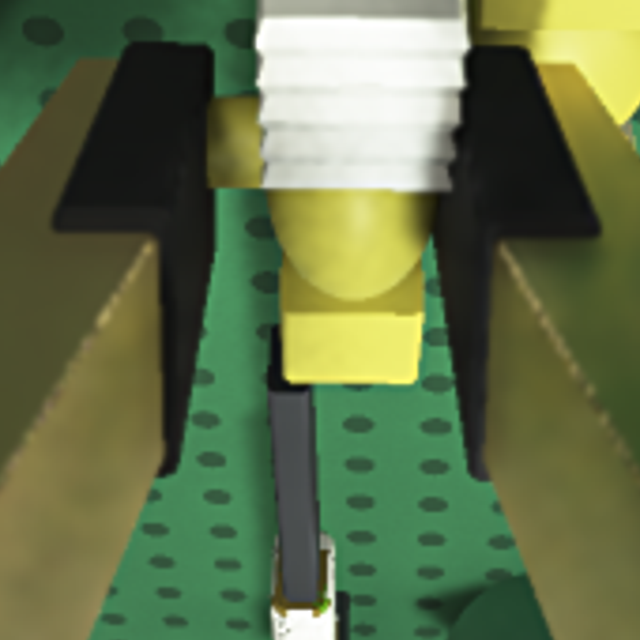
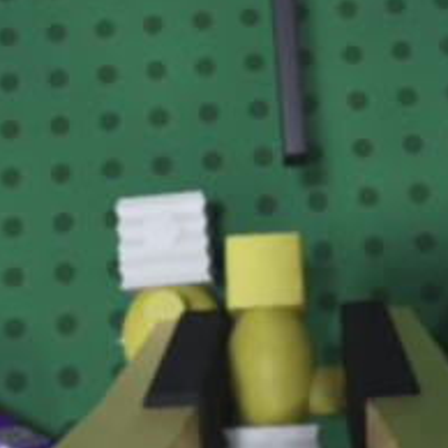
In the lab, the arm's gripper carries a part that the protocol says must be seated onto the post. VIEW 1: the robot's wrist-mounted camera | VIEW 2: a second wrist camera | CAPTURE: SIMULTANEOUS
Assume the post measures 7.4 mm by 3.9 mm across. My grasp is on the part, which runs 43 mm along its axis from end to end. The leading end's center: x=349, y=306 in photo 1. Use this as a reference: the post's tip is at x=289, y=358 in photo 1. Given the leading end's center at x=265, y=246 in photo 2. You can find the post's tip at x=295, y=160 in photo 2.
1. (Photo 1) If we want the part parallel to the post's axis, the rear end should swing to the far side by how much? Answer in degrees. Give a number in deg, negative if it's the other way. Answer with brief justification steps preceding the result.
Leading end at x=349, y=306
30 mm back along its center line: x=356, y=74
If it were straight, that would be at x=346, y=53
The difference has a component of 20.2 px to the near side
At about 10.15 px/mm, that's 20.2 / 10.15 = 2.0 mm
Its rear end leans asin(2.0 / 30) = 4° that way, so its leading end points to the far side
Final answer: 4
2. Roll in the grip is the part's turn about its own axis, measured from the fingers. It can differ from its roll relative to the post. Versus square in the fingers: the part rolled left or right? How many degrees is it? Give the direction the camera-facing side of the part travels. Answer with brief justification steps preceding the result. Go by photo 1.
Across its leading end, its midline runs from x=284, y=305 to x=414, y=306
Square in the fingers, that would run from x=284, y=305 to x=414, y=306
So it's rolled about 0°
Final answer: 0 deg
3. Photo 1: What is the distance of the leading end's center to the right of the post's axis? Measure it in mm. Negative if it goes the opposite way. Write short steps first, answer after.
Leading end at x=349, y=306, post at x=289, y=358
Gap along the axis ≈ 14.8 mm
Pushed straight on, it lands at x=350, y=401
Its miss has a component of 59.0 px right
Scale that way ≈ 10.76 px/mm
Offset = 59.0 / 10.76 = 5.5 mm
Final answer: 5.5
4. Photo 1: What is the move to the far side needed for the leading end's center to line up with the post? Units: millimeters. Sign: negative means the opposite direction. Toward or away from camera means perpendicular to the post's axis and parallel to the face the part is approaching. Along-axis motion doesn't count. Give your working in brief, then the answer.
Photo 1: leading end at x=349, y=306, post at x=289, y=358
Photo 2: leading end at x=265, y=246, post at x=295, y=160
Let g be the gap along the axis, d the offset away from photo 1's camera, and s the offset to the right in photo 1
s ≈ 5.5 mm
In photo 1 it looks 3.9 mm out along the axis: 0.55 g + 0.84 d - 0.03 s = 3.9
In photo 2 it looks 12.7 mm out along the axis: 0.95 g + 0.3 d + 0.01 s = 12.7
Solving: g = 14.9 mm, d = -4.9 mm
Final answer: 4.9
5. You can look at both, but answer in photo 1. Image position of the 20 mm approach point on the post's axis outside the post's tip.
x=281, y=223
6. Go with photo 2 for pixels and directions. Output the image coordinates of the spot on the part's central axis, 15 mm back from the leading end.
x=270, y=342
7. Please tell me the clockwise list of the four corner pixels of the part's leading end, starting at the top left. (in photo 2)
x=225, y=235, x=300, y=231, x=301, y=255, x=235, y=258
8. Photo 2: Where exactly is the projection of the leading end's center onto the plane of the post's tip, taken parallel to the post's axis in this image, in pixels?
x=259, y=154
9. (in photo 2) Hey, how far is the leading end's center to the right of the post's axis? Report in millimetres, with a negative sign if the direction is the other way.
-5.8
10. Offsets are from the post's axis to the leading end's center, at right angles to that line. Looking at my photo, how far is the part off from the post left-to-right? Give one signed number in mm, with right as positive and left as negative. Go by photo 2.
-5.8 mm
